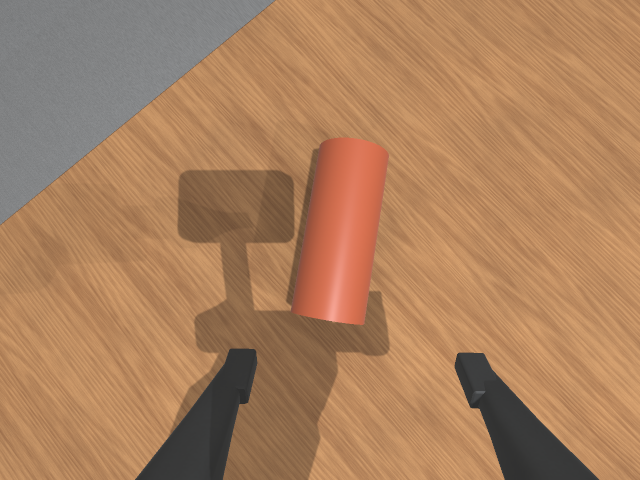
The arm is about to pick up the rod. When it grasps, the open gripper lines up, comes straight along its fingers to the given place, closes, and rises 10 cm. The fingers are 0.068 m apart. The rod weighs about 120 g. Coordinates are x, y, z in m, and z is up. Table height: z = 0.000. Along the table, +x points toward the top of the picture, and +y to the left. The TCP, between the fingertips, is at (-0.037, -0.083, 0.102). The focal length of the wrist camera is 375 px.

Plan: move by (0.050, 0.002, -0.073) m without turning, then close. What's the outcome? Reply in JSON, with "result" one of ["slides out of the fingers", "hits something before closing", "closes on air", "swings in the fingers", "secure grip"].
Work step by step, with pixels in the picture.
Open fingertips: (279, 240) and (401, 242)
Their height above the table: 0.028 m
Way in: clear.
The fingers overlap it by 0.018 m from their tips.
Width at the pads: 0.039 m
Once gripped, the pads press on it about 15° from head-on.
Weight: about 120 g
Center of mass: (340, 232)
The pads can hold that.
Answer: {"result": "secure grip"}

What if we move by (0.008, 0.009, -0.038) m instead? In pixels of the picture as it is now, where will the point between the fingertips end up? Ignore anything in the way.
(329, 326)
